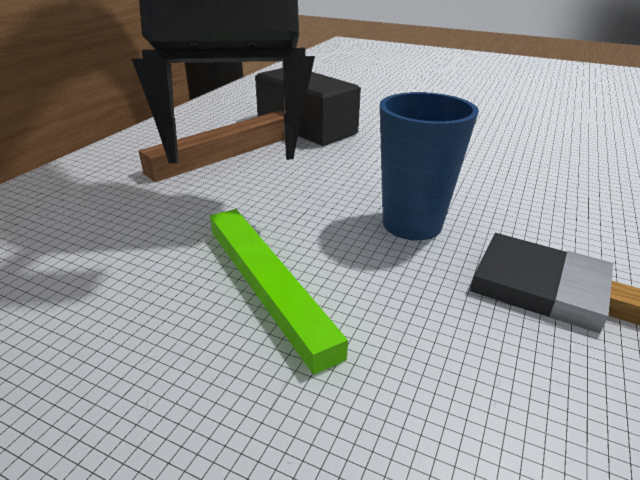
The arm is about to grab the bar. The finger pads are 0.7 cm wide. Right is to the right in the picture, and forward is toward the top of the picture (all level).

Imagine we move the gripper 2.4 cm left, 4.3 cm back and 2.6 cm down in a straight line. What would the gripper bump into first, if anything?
Nothing
